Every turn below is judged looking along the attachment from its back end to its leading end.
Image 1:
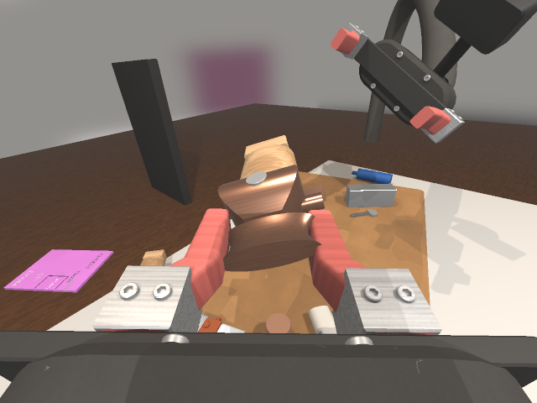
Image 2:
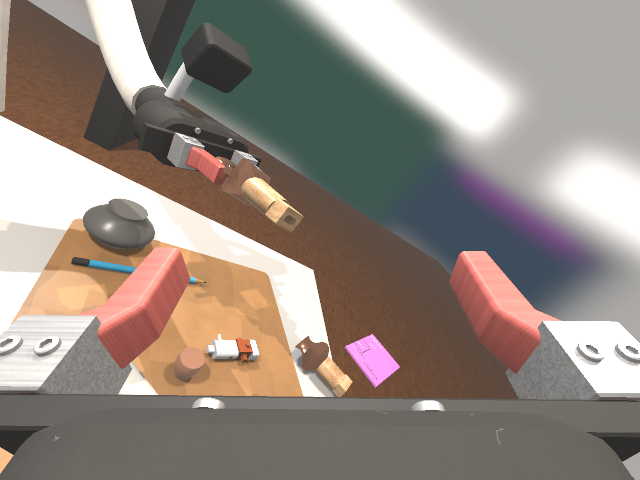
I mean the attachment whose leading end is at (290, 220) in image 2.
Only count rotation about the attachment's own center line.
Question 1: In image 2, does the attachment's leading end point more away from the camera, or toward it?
toward
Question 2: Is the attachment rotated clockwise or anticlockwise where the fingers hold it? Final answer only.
anticlockwise
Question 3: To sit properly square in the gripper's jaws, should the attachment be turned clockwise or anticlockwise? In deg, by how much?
18° clockwise
